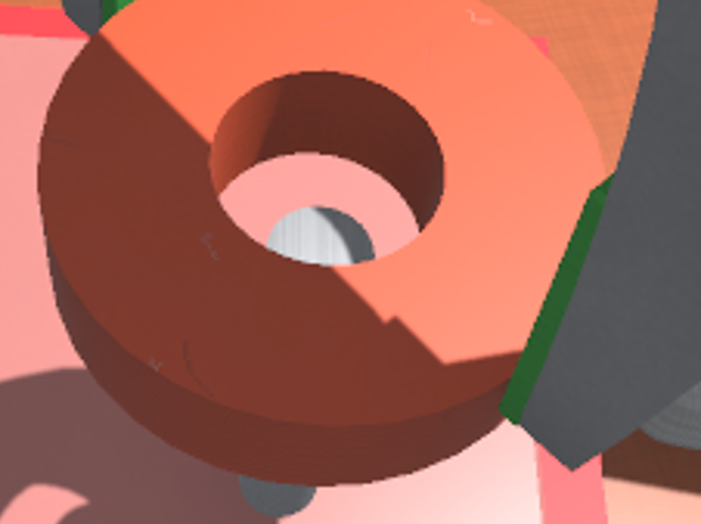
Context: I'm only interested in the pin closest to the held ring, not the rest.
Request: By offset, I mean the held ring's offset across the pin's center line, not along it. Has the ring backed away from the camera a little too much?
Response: No
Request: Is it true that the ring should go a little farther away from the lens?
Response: Yes
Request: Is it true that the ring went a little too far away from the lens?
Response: No
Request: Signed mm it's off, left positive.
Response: 0.8 mm
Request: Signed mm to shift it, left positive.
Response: -0.8 mm
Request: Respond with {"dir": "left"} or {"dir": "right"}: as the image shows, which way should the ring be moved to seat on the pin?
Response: {"dir": "right"}
